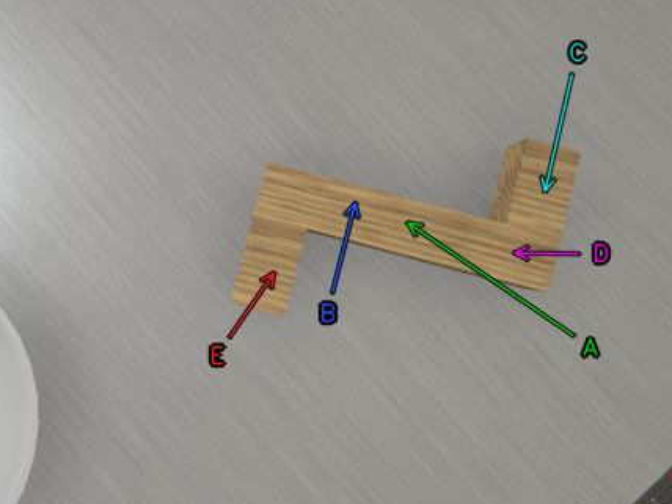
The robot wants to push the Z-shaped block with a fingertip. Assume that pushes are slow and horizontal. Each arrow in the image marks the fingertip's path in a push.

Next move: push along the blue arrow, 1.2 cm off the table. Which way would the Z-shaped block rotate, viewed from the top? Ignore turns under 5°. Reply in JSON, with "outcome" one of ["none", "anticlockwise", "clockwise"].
{"outcome": "clockwise"}
